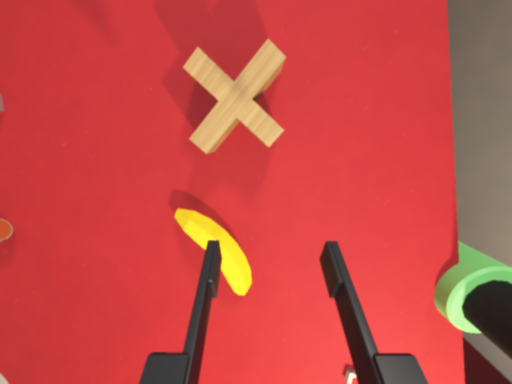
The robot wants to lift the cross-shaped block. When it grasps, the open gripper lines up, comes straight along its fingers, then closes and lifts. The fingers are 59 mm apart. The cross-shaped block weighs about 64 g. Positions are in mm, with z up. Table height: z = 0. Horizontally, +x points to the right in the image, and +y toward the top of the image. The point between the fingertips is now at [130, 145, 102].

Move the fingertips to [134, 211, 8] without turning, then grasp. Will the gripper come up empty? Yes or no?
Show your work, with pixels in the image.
Open fingertips: [238, 135] and [300, 135]
Their height above the table: 8 mm
Way in: a finger hits the cross-shaped block at [230, 128].
Answer: Yes

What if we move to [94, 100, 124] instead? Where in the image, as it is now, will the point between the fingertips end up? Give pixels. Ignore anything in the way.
[205, 348]

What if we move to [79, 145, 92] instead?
[190, 242]

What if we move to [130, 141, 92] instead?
[270, 248]

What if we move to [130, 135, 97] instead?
[270, 260]
